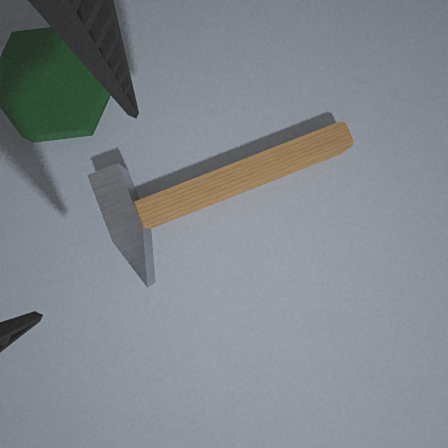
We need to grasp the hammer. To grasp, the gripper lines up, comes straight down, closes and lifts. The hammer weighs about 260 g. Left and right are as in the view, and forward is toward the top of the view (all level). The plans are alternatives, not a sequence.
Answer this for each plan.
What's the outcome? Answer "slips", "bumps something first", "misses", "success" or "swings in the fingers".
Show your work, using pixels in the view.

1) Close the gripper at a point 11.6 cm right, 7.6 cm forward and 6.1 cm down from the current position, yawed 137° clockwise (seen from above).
Open fingertips: [271, 46] and [319, 181]
Their height above the table: 1.0 cm
Way in: clear.
The fingers overlap it by 0.6 cm from their tips.
Width at the pads: 2.1 cm
Once gripped, the pads press on it about 15° from head-on.
Weight: about 260 g
Center of mass: [139, 212], 12.7 cm horizontally from the middle of where it's gripped
That's more twist than the pads can resist.
Answer: swings in the fingers

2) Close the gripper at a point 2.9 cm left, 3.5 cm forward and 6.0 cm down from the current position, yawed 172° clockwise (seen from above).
Open fingertips: [66, 241] and [110, 101]
Their height above the table: 1.1 cm
Way in: clear.
Between the pads: nothing. They close 0.3 cm to the side of it.
Answer: misses

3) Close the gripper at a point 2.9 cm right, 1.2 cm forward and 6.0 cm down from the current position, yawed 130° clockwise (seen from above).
Open fingertips: [139, 137] and [203, 270]
Their height above the table: 1.1 cm
Way in: clear.
The fingers overlap it by 0.5 cm from their tips.
Width at the pads: 1.9 cm
Once gripped, the pads press on it head-on.
Weight: about 260 g
Center of mass: [139, 212], 2.3 cm horizontally from the middle of where it's gripped
The pads can hold that.
Answer: success

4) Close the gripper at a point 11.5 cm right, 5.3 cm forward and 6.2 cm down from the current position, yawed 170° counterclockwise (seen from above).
Open fingertips: [252, 206] and [333, 88]
Their height above the table: 0.9 cm
Way in: clear.
The fingers overlap it by 0.7 cm from their tips.
Width at the pads: 4.5 cm
Once gripped, the pads press on it about 30° from head-on.
Weight: about 260 g
Center of mass: [139, 212], 10.9 cm horizontally from the middle of where it's gripped
That's more twist than the pads can resist.
Answer: swings in the fingers

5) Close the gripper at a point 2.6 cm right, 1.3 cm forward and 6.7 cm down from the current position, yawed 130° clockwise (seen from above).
Open fingertips: [138, 140] and [200, 268]
Their height above the table: 0.4 cm
Way in: clear.
The fingers overlap it by 1.2 cm from their tips.
Width at the pads: 1.9 cm
Once gripped, the pads press on it head-on.
Weight: about 260 g
Center of mass: [139, 212], 2.1 cm horizontally from the middle of where it's gripped
The pads can hold that.
Answer: success

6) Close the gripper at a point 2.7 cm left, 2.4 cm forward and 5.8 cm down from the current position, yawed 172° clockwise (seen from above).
Open fingertips: [67, 257] and [111, 115]
Their height above the table: 1.3 cm
Way in: clear.
The fingers overlap it by 0.8 cm from their tips.
They meet a corner or a slope.
That's too steep for friction to hold.
Answer: slips
